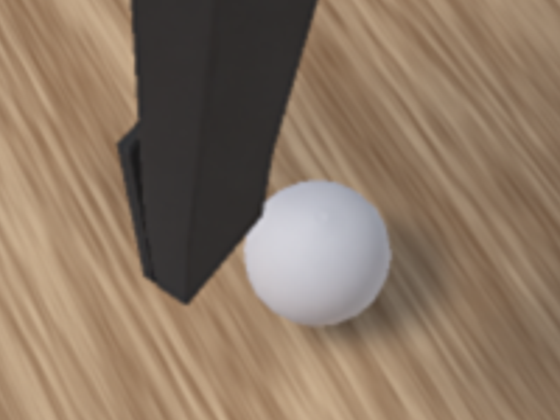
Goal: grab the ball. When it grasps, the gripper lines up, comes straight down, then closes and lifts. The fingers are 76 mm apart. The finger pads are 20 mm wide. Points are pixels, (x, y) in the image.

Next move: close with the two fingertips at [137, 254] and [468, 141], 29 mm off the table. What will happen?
It slips out of the fingers as they lift.
